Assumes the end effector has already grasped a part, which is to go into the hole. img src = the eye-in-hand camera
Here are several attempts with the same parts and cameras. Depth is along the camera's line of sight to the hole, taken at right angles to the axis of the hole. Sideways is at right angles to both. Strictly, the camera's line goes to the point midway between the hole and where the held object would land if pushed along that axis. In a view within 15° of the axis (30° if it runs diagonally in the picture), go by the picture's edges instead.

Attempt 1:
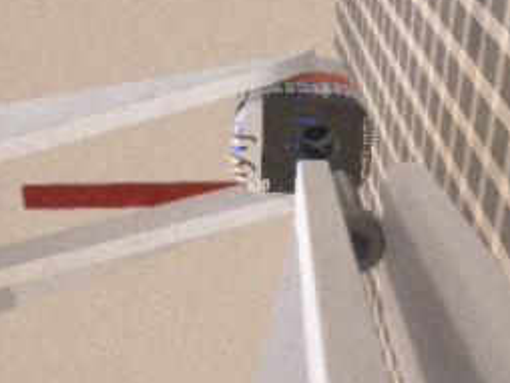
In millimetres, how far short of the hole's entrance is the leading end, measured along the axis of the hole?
Unclear when looking along the axis: probably 25 to 45 mm. A side view would settle it.

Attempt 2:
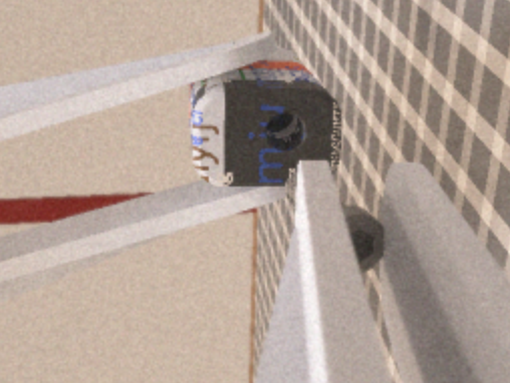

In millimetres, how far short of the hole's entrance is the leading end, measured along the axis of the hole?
Unclear when looking along the axis: probably 15 to 34 mm. A side view would settle it.
